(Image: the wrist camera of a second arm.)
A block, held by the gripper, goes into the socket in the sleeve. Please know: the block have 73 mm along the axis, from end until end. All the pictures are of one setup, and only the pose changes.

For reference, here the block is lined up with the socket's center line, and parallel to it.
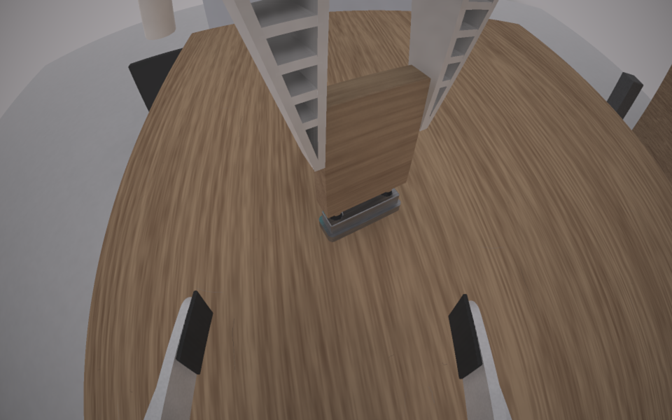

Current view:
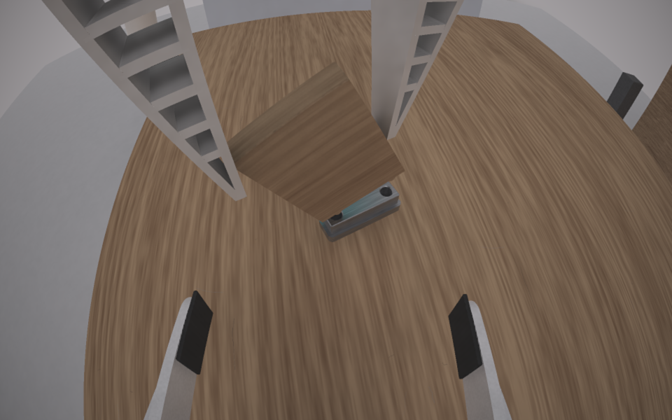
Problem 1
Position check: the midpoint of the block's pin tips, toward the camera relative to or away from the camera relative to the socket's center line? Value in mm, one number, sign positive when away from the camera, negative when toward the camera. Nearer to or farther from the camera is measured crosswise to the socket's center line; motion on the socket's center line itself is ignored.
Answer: -3
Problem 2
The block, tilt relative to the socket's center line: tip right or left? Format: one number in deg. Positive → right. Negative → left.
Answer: +23.7
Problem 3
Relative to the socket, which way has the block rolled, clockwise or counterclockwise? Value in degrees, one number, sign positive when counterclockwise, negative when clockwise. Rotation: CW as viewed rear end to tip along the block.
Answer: -8.2
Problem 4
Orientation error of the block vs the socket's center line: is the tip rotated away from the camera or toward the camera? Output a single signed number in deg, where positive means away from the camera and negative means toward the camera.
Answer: +16.7
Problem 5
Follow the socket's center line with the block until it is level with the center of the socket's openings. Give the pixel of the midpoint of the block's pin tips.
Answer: (362, 206)
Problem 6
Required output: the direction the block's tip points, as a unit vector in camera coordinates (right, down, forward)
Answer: [0.44, 0.32, 0.84]

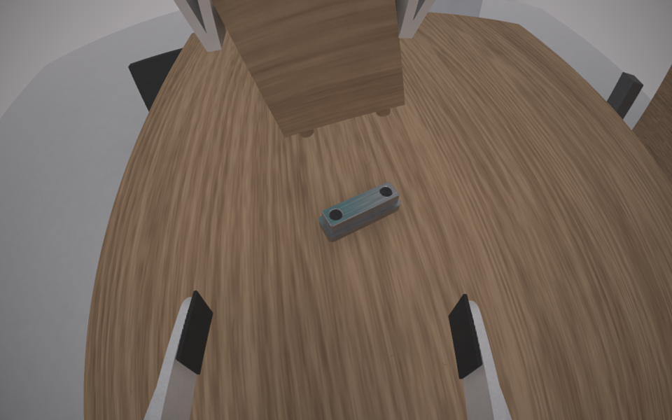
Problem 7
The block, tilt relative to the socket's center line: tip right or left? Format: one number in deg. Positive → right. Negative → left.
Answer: +11.3
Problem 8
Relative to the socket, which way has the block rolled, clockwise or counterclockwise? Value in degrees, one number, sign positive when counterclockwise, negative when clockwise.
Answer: -19.3
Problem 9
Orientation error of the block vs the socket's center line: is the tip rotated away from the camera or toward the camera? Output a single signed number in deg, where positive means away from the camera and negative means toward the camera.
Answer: +7.8
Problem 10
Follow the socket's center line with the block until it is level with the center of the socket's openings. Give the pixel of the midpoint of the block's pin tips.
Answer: (343, 201)
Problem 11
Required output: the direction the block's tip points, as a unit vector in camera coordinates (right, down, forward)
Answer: [0.22, 0.45, 0.86]

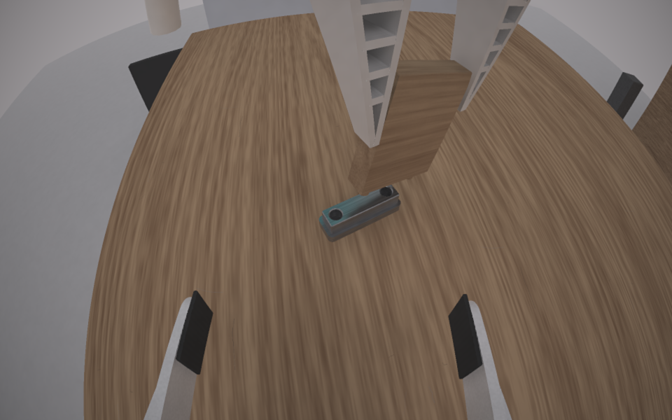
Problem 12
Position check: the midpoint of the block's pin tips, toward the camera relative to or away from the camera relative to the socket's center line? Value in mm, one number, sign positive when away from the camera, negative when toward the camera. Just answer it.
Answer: +12
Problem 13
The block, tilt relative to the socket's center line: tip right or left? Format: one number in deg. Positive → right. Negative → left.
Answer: -8.6
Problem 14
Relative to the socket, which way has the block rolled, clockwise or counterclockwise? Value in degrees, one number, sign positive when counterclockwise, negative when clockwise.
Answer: +2.3
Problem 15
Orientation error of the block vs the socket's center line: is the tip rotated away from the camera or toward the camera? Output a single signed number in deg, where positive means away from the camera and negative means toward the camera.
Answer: -6.2
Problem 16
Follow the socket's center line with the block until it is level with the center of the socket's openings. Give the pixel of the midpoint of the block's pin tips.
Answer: (385, 189)
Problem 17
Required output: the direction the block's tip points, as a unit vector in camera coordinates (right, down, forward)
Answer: [-0.16, 0.62, 0.77]

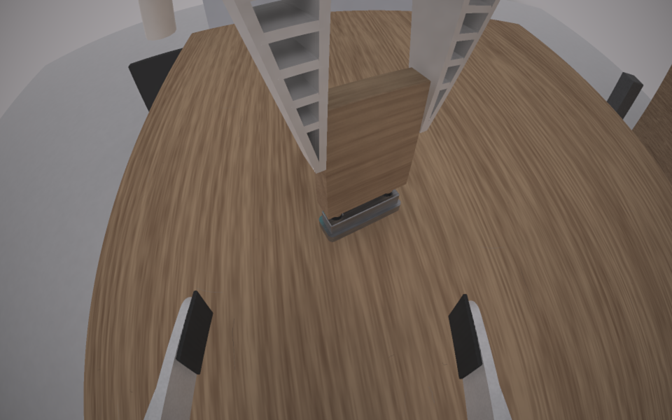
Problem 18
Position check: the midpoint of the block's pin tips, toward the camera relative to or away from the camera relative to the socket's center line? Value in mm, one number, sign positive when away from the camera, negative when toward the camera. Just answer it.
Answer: 0
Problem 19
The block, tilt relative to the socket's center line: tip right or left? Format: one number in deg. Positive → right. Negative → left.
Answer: 0.0
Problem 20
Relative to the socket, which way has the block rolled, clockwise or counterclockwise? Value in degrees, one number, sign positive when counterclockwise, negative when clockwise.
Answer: 0.0
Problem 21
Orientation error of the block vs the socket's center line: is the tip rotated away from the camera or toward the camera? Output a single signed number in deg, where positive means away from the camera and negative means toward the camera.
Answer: -0.1
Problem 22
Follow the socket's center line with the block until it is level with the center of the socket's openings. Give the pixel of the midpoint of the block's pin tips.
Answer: (362, 202)
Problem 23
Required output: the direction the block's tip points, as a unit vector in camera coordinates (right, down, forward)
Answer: [0.01, 0.57, 0.82]

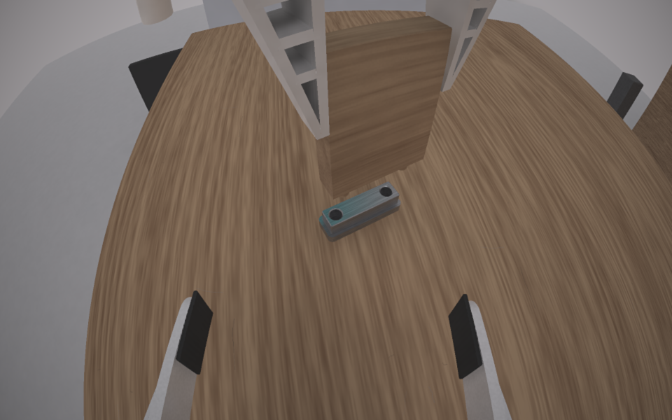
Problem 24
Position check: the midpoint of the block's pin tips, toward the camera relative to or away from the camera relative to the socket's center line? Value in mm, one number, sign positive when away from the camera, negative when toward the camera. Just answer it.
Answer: -6
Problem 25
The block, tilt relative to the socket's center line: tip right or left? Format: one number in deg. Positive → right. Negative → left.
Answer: +1.1
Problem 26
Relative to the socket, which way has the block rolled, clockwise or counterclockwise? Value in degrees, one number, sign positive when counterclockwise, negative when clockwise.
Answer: -0.1
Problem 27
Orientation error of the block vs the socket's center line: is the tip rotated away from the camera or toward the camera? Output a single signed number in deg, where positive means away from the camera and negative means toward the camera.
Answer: +0.8
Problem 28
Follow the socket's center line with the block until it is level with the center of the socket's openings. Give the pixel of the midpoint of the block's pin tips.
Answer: (368, 211)
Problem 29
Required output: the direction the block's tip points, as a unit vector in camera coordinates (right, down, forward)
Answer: [0.03, 0.56, 0.83]

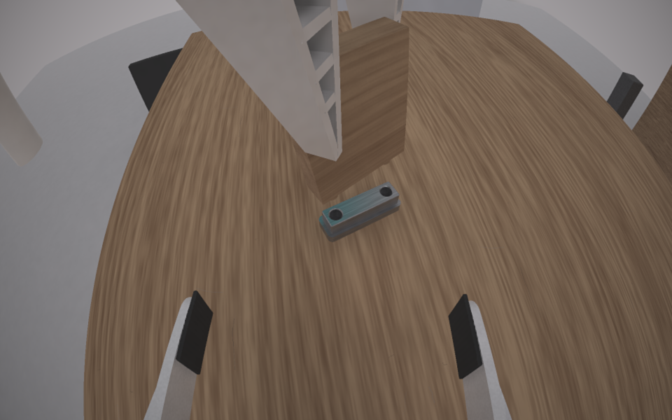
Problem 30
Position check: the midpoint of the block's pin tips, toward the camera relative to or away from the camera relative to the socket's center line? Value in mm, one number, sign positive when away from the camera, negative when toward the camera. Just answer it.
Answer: -2
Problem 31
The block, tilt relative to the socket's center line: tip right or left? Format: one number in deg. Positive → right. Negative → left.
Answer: +6.3
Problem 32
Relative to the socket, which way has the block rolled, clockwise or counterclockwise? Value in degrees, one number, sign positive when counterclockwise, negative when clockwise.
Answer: +6.9
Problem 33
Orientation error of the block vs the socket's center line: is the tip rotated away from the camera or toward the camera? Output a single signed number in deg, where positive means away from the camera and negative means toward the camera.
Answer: +4.7
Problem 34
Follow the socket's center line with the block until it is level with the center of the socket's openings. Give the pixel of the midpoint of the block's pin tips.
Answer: (356, 204)
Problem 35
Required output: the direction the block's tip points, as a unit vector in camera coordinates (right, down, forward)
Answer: [0.13, 0.51, 0.85]

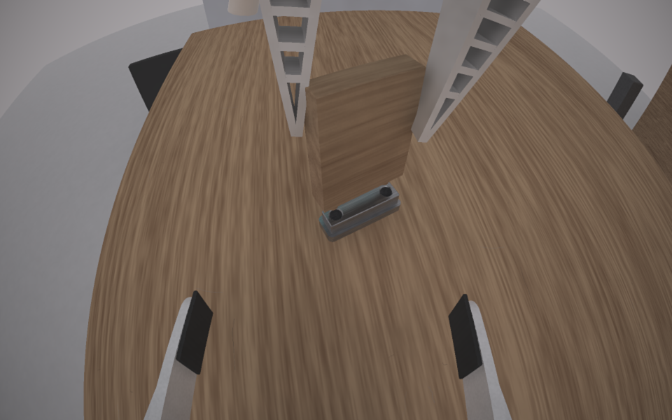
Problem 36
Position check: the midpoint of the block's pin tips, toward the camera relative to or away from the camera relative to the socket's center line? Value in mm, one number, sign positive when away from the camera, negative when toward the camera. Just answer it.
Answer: +1
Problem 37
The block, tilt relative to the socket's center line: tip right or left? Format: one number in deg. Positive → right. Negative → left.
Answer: 0.0
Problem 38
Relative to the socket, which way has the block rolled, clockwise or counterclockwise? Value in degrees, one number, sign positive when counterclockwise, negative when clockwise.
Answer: +1.9
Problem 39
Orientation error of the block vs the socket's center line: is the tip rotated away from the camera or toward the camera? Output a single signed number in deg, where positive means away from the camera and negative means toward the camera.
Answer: 0.0
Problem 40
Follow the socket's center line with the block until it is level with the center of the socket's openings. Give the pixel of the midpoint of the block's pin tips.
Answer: (358, 200)
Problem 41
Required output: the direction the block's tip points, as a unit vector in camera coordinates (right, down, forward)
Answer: [0.01, 0.57, 0.82]
